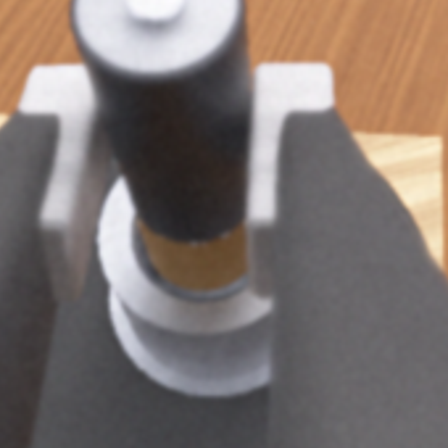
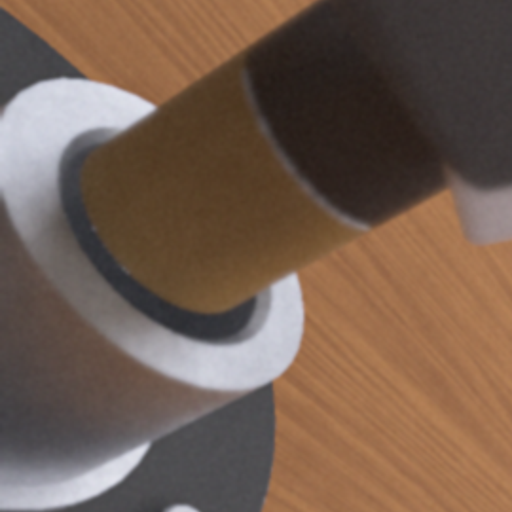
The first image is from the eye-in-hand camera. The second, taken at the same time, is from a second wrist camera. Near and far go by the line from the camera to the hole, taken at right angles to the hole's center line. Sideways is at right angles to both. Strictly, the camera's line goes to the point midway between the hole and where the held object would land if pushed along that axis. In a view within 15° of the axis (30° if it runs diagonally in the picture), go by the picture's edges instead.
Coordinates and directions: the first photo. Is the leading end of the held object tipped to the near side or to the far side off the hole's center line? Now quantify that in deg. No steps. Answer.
0 deg
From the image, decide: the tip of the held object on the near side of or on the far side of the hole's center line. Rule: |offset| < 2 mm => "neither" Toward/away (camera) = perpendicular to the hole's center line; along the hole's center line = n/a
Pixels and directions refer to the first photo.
neither
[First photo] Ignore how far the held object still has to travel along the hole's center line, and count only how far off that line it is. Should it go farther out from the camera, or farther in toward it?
Farther out from the camera, 1.0 mm.
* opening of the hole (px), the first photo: x=205, y=228
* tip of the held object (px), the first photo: x=204, y=235
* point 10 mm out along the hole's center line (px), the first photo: x=198, y=195
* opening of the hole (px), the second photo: x=179, y=238
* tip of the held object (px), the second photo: x=169, y=231
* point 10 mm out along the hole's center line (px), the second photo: x=275, y=180
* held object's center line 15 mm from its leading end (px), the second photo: x=319, y=140
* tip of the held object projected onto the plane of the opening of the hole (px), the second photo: x=168, y=232
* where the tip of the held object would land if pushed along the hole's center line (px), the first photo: x=205, y=236
